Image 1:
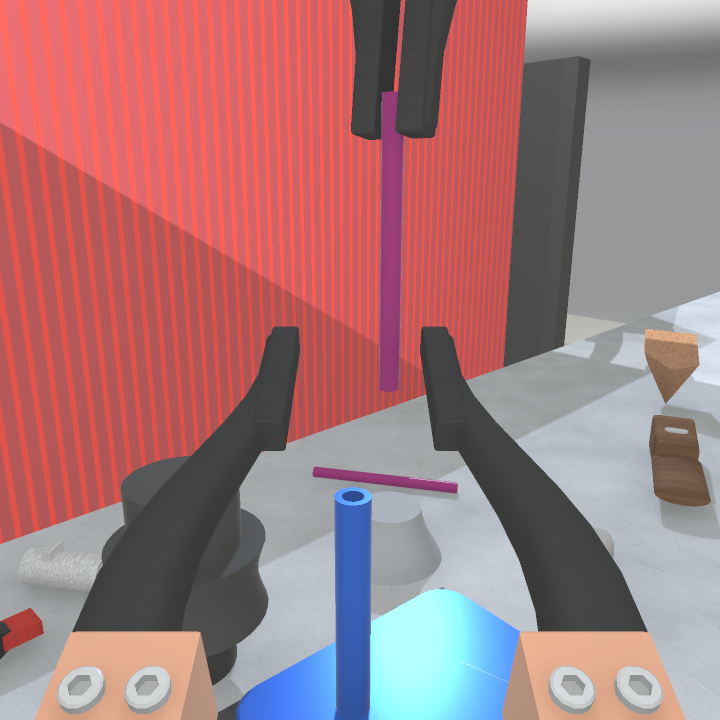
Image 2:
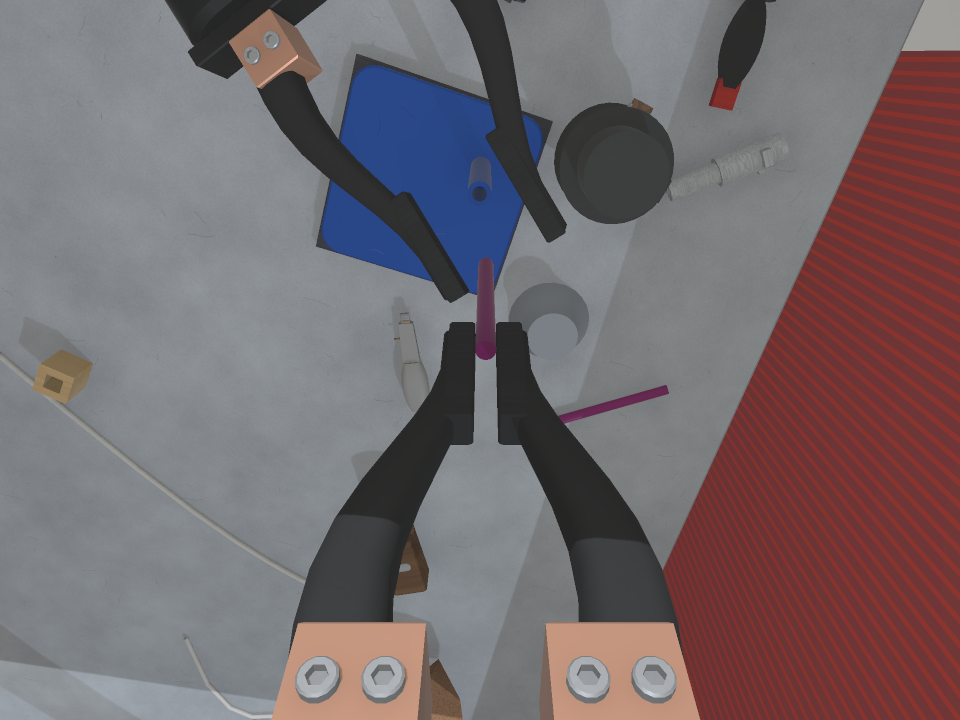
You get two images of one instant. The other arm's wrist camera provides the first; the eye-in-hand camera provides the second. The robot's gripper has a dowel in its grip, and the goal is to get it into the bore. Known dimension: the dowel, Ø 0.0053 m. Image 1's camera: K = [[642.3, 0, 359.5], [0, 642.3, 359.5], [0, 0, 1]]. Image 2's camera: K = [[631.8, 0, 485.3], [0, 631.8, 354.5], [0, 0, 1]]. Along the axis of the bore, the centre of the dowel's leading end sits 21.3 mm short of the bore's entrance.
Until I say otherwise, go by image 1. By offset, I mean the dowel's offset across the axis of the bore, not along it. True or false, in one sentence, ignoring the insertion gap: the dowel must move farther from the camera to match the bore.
False, it must not move farther from the camera.
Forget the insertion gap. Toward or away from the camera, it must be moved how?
Toward the camera
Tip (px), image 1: [388, 388]
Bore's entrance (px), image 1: [353, 496]
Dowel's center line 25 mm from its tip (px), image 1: [390, 293]
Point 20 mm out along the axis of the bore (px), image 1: [353, 418]
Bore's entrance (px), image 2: [479, 193]
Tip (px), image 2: [485, 264]
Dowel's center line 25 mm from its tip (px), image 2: [485, 288]
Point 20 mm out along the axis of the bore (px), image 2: [479, 205]
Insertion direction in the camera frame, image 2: [0.00, -0.43, 0.90]
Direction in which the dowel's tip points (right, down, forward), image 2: [0.00, -0.43, 0.90]
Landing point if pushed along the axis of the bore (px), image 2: [485, 248]
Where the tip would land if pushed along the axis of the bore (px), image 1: [387, 463]
